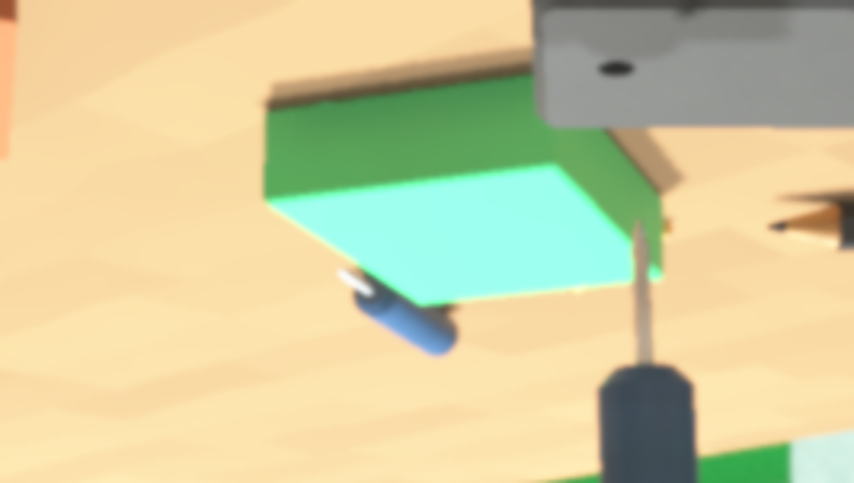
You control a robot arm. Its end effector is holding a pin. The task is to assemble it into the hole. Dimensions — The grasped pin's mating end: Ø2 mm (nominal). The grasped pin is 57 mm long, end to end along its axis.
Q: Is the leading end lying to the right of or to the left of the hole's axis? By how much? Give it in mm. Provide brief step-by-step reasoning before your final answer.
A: Leading end at (638, 219), hole at (616, 69)
Gap along the axis ≈ 16.7 mm
Pushed straight in, it lands at (636, 70)
Its miss has a component of 19.3 px to the right
Scale that way ≈ 9.24 px/mm
Offset = 19.3 / 9.24 = 2.1 mm
=> Right, 2.1 mm
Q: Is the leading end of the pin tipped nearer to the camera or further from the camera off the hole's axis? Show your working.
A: If it were straight, the pin would be seen about 71° from end-on
It's seen about 77° from end-on
Its back end leans 77 - 71 = 6° further from the camera, so its leading end points nearer to the camera
=> Nearer
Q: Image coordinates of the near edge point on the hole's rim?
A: (616, 61)
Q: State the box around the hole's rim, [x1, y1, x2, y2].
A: [598, 61, 634, 76]
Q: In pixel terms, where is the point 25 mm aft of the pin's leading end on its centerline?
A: (648, 452)
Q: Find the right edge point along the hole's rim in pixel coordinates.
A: (634, 69)
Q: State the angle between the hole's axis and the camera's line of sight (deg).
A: 66°
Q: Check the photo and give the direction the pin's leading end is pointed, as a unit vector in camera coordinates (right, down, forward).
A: [-0.04, -1.00, 0.03]
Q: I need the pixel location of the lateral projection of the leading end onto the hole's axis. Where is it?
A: (619, 218)
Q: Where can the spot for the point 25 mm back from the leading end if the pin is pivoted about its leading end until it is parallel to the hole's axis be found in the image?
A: (642, 448)
